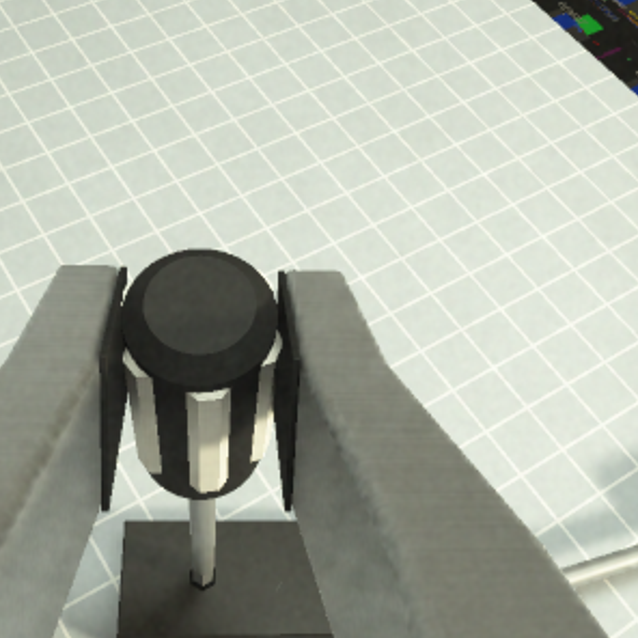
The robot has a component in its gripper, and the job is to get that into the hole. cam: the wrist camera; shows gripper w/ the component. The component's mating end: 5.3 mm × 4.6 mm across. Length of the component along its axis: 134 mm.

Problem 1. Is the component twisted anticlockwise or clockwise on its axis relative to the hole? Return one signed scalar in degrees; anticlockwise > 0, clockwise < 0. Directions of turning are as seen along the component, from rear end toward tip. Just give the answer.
0
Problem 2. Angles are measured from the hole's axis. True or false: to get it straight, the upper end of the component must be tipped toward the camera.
False
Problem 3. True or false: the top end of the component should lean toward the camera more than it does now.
False
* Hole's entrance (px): (202, 576)
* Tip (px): (203, 574)
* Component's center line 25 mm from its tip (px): (202, 545)
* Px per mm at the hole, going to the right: 4.2
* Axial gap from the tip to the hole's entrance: 1 mm
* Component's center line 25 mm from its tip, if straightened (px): (204, 533)
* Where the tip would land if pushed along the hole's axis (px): (203, 577)
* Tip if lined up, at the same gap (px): (202, 574)
